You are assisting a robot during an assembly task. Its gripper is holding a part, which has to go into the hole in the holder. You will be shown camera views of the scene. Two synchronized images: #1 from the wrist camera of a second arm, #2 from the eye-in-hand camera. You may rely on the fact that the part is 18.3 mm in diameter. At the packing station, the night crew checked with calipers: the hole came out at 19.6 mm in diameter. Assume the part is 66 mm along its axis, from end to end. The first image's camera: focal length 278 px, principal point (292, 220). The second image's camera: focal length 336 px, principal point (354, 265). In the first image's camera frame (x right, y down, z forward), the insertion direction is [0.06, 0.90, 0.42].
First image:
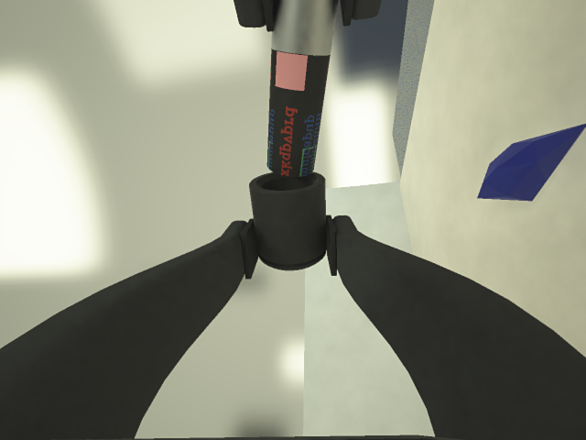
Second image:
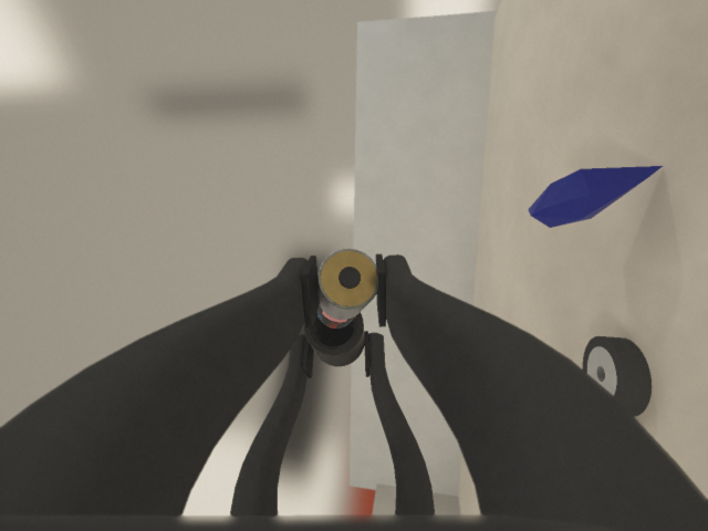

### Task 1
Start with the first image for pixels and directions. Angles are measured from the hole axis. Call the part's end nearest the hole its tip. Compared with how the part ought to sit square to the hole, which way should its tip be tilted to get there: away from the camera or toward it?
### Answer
Toward it
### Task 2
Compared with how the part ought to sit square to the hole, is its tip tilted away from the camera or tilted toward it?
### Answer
Away from the camera
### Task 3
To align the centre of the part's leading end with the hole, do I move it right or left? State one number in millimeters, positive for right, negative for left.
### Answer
-1.7
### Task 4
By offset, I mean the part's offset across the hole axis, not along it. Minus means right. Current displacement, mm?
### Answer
-1.7 mm
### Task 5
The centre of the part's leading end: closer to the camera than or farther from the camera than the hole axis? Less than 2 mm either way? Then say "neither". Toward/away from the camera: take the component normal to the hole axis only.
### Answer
farther
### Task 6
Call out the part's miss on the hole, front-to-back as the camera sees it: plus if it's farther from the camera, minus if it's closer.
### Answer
+6.6 mm
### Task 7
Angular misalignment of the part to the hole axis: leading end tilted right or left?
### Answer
left
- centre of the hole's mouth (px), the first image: (287, 180)
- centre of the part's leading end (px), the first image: (290, 166)
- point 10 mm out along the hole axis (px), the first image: (284, 153)
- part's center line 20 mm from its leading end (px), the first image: (295, 114)
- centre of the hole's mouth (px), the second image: (333, 324)
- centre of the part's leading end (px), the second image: (336, 309)
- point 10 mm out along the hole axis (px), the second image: (331, 318)
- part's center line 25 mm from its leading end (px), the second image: (339, 300)
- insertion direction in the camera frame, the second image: [0.05, 0.44, 0.90]
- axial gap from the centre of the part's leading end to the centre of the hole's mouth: 3.2 mm
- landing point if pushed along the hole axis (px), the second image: (336, 311)
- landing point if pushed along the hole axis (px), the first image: (291, 174)
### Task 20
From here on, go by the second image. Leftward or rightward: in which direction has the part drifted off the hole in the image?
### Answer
Rightward
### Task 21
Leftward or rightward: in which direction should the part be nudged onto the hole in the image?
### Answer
Leftward
